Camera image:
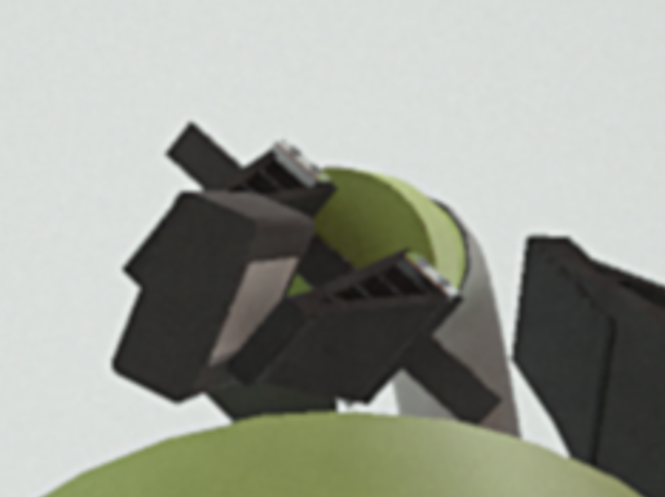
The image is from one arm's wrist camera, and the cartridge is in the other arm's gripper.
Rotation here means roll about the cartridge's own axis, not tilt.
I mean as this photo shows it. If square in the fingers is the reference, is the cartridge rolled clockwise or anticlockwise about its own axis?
anticlockwise
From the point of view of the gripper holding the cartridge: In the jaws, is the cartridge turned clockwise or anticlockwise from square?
clockwise
